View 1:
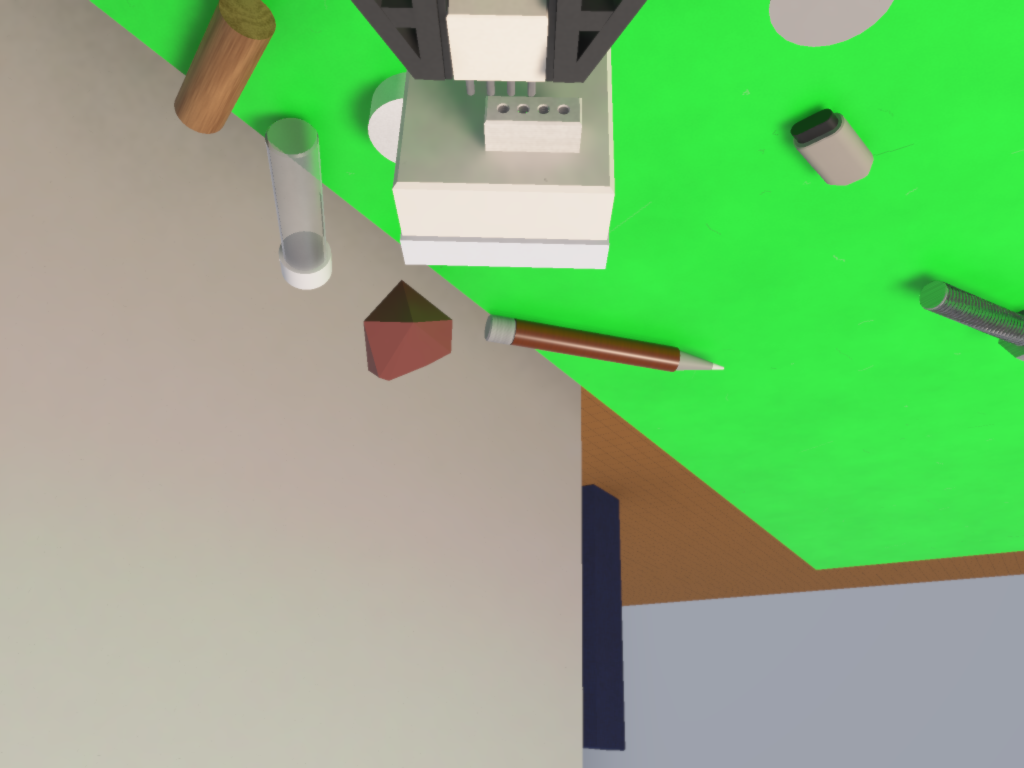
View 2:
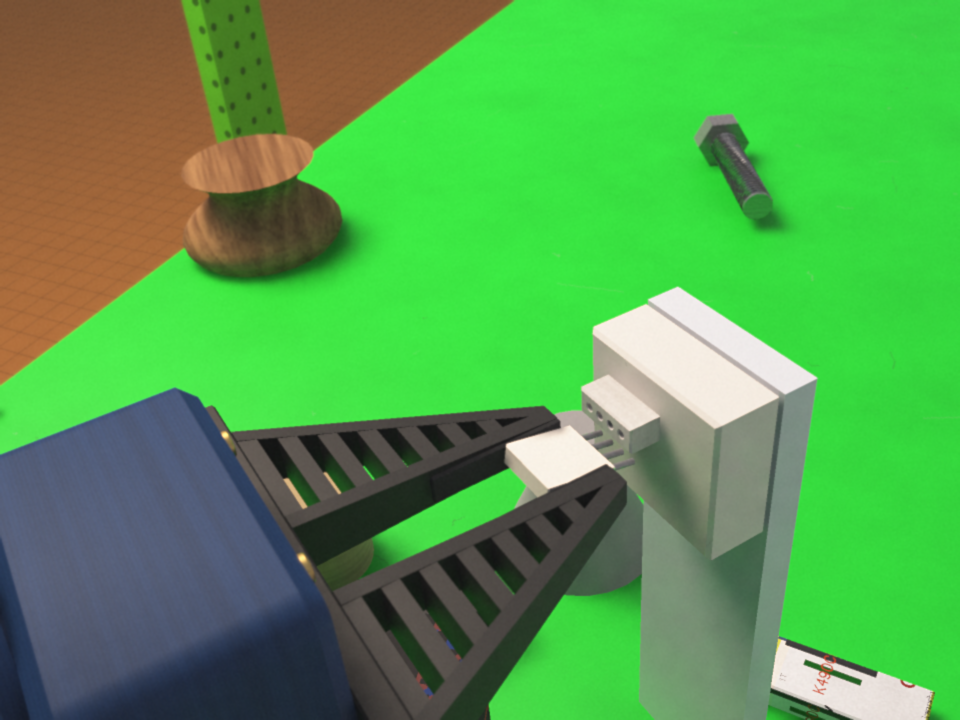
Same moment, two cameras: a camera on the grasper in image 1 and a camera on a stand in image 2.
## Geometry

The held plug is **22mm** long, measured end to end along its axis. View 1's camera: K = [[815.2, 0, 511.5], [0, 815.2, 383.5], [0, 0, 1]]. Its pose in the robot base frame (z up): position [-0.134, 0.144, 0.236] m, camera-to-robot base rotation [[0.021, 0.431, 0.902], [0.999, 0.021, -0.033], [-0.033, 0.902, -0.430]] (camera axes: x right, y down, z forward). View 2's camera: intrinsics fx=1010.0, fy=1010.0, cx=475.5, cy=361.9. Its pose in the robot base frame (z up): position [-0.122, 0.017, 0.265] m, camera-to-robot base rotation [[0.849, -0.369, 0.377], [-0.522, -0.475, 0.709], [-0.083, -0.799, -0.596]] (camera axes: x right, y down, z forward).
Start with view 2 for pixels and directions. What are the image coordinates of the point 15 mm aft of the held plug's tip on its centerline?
[554, 466]
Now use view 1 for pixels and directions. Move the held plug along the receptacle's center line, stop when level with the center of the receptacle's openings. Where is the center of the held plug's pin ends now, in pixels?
[501, 98]
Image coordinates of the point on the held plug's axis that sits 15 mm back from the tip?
[498, 34]
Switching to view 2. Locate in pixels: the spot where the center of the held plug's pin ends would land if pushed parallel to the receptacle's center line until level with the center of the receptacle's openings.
[621, 444]
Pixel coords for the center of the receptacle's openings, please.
[604, 420]
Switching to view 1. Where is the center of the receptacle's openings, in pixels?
[533, 108]
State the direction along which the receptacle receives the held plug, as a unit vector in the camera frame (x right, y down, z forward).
[0.01, 0.43, 0.90]
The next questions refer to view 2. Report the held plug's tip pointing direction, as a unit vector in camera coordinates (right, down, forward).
[0.86, -0.21, 0.47]
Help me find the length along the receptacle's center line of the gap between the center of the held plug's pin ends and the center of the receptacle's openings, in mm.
1.3
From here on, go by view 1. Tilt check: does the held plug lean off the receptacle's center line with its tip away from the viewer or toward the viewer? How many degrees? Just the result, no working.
11° away
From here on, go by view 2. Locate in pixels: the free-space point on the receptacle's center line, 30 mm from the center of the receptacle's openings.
[477, 480]
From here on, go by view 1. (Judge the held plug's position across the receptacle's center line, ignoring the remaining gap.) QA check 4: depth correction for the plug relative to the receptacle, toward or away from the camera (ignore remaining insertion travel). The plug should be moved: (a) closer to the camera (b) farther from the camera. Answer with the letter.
a
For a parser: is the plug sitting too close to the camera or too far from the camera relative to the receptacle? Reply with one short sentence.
It is too far from the camera.
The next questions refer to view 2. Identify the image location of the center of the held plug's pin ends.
[616, 446]
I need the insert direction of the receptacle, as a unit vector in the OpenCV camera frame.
[0.86, -0.36, 0.37]
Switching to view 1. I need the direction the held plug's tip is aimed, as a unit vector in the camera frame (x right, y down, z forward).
[0.01, 0.26, 0.97]
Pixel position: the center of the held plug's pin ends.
[501, 92]
